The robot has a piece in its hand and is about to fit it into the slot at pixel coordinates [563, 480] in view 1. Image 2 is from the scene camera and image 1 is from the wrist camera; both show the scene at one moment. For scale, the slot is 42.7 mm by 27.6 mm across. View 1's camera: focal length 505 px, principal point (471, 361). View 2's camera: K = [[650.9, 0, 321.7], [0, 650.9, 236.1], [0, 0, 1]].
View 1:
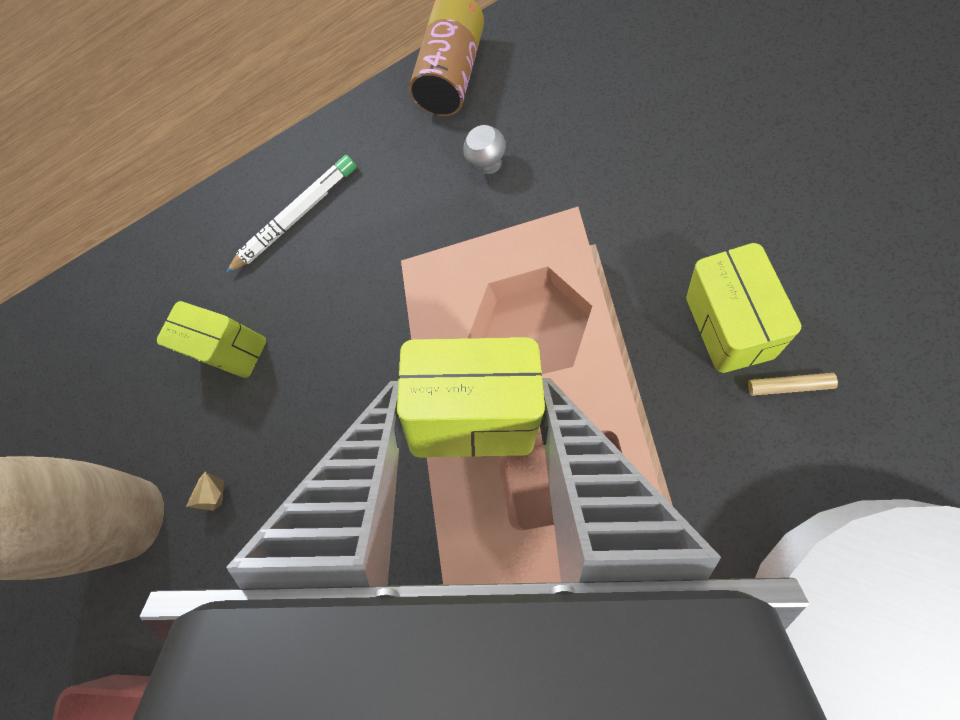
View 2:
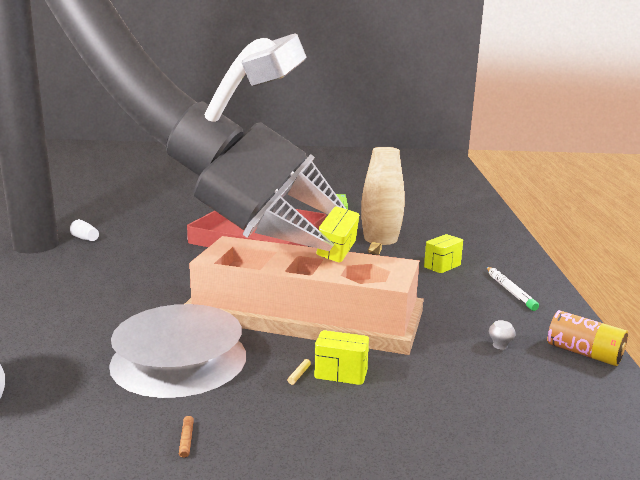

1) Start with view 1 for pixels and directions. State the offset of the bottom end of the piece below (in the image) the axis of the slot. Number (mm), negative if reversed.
-20.1
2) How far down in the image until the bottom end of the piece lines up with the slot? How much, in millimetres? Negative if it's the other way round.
+20.1
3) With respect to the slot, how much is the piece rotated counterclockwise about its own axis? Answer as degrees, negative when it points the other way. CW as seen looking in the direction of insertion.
-6.9
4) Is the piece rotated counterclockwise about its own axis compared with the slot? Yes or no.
No
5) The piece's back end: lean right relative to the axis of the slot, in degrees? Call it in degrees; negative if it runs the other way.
+14.9
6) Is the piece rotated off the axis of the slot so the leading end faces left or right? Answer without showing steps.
Left
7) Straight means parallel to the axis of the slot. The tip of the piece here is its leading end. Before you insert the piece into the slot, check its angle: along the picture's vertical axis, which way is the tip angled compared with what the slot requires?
Down
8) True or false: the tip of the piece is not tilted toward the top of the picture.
True
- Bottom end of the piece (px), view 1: (471, 419)
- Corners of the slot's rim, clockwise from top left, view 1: (496, 453), (615, 427), (637, 509), (511, 532)
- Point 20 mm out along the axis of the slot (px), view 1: (556, 474)
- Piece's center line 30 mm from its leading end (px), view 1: (470, 379)
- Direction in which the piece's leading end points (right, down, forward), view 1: [0.01, 0.49, 0.87]
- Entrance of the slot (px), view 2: (304, 265)
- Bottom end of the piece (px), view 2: (336, 246)
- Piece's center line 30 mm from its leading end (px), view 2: (339, 222)
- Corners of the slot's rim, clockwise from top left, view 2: (297, 255), (324, 259), (311, 275), (283, 272)
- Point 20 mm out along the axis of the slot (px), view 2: (304, 246)
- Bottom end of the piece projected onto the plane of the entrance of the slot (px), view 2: (335, 258)
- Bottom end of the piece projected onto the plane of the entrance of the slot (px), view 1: (480, 426)
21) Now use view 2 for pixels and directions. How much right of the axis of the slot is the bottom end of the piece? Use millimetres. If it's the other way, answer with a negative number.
+30.5
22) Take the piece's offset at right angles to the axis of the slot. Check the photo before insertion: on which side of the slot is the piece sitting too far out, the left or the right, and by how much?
The right, 30.5 mm
